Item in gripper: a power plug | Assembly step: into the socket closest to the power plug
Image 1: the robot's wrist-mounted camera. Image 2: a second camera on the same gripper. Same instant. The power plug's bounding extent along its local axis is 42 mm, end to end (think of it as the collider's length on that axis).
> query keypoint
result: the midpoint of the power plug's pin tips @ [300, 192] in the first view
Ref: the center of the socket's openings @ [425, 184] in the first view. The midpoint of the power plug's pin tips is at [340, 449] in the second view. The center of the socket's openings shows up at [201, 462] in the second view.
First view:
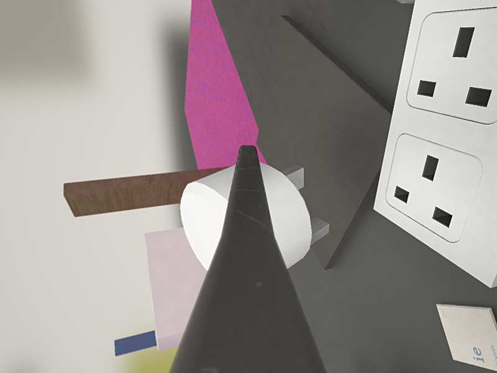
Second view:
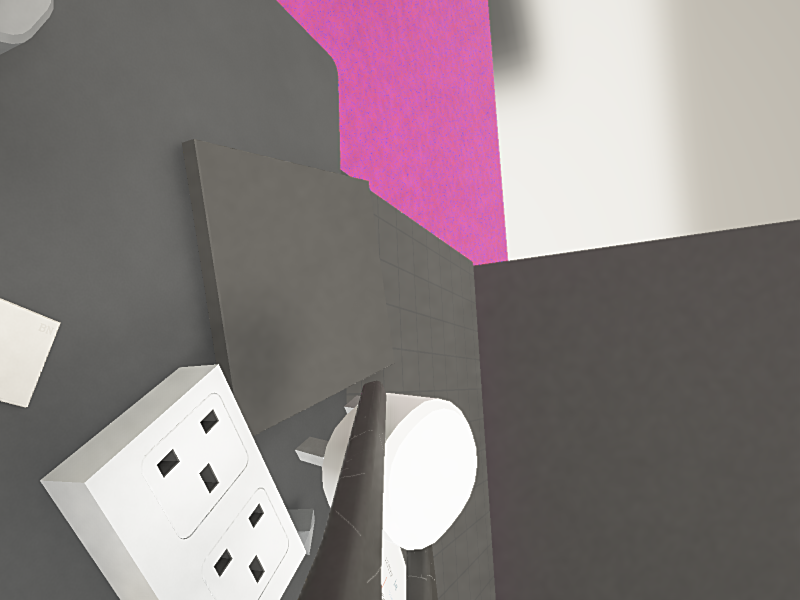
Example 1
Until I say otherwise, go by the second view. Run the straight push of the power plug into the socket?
Not yet. Tilt the power plug's rear end 8.5 deg toward the top of the picture and 20.0 deg away from the viewer, pivoting on its leading end. Shift the power plug 5.0 mm toward the bottom of the picture and 5.9 mm toward the viewer. Then push it straight in.
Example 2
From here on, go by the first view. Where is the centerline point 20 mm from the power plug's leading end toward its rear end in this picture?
[262, 213]
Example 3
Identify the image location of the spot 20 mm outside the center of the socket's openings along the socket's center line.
[387, 190]
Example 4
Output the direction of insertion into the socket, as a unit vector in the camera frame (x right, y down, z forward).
[0.94, -0.11, 0.31]
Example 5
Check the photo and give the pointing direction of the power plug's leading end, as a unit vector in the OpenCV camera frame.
[0.76, -0.35, 0.55]
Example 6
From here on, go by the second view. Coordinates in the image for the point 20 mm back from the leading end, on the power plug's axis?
[381, 459]
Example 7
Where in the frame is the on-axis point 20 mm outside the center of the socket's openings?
[244, 463]
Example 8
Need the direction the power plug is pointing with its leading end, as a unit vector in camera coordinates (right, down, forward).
[-0.70, 0.05, 0.72]
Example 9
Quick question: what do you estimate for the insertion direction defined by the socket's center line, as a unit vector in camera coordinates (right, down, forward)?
[-0.91, 0.11, 0.41]
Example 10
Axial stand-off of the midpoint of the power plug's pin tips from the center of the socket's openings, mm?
54.8 mm
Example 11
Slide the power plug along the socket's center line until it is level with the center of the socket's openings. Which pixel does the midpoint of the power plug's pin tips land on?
[214, 448]
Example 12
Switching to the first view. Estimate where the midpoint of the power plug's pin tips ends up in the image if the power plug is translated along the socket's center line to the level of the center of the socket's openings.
[411, 177]
